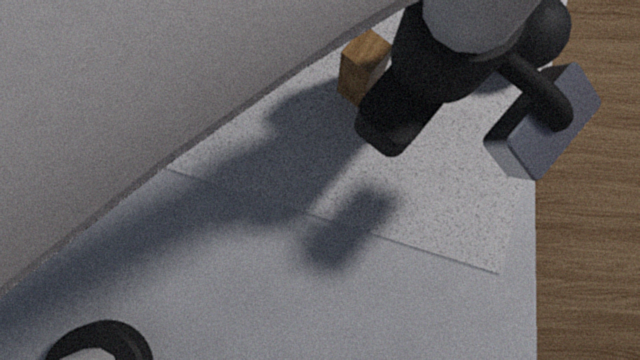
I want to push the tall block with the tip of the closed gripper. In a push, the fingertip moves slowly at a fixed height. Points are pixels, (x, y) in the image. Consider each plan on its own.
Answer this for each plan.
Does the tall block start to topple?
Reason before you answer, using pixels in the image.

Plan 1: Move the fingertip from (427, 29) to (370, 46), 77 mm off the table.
Center of mass: (362, 71)
The push is 77 mm up, and the edge of the base is 18 mm past the center of mass.
Tipping takes table friction over about 0.2, and most tables have more.
Answer: Yes.

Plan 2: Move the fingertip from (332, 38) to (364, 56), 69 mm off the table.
Center of mass: (362, 71)
The push is 69 mm up, and the edge of the base is 15 mm past the center of mass.
Tipping takes table friction over about 0.2, and most tables have more.
Answer: Yes.
